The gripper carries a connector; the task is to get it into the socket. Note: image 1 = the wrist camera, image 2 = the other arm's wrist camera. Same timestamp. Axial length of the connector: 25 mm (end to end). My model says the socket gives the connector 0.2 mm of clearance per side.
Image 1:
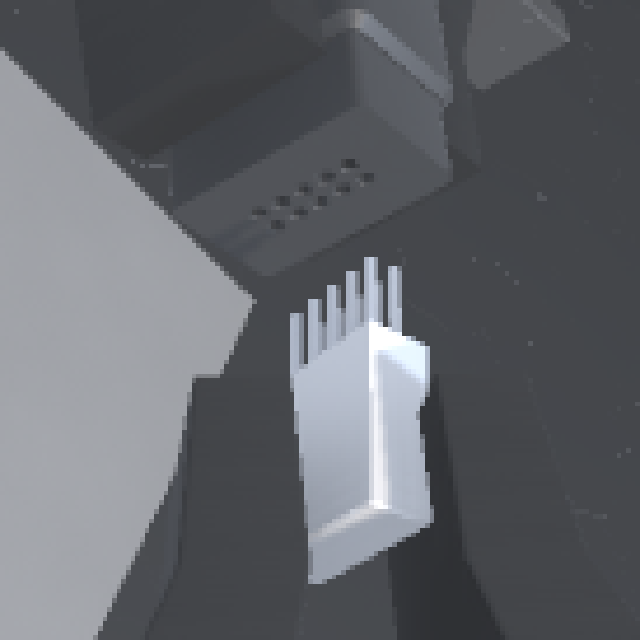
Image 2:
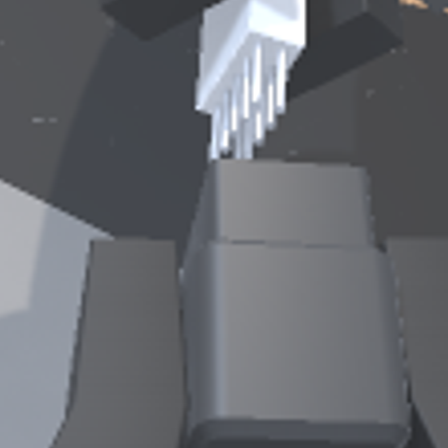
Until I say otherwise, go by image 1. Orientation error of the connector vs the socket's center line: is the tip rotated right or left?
Right

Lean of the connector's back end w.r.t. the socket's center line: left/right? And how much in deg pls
4.5° left

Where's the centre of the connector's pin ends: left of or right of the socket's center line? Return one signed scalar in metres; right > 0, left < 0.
0.0019

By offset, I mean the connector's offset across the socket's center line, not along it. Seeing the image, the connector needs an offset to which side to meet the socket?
The left

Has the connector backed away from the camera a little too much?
Yes

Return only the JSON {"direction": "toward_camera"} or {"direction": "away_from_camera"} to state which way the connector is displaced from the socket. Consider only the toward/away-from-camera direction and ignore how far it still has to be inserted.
{"direction": "away_from_camera"}

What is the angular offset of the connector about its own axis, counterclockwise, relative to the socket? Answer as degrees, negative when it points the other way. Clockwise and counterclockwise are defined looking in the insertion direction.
14.4

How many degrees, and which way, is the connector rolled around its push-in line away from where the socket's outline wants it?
14.4° counterclockwise.

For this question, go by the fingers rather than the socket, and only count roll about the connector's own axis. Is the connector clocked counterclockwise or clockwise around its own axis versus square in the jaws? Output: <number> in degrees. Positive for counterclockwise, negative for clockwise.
-29.0
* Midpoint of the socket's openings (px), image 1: (311, 196)
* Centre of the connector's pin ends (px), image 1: (344, 293)
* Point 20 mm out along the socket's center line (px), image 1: (330, 388)
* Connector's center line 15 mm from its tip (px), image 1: (344, 442)
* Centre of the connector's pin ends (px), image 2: (246, 137)
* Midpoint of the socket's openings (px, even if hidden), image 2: (268, 231)
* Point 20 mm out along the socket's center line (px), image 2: (259, 68)
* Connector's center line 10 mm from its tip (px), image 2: (249, 63)
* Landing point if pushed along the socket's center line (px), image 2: (250, 223)
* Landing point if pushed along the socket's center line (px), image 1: (334, 200)

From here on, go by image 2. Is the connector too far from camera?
No

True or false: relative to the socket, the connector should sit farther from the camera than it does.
True
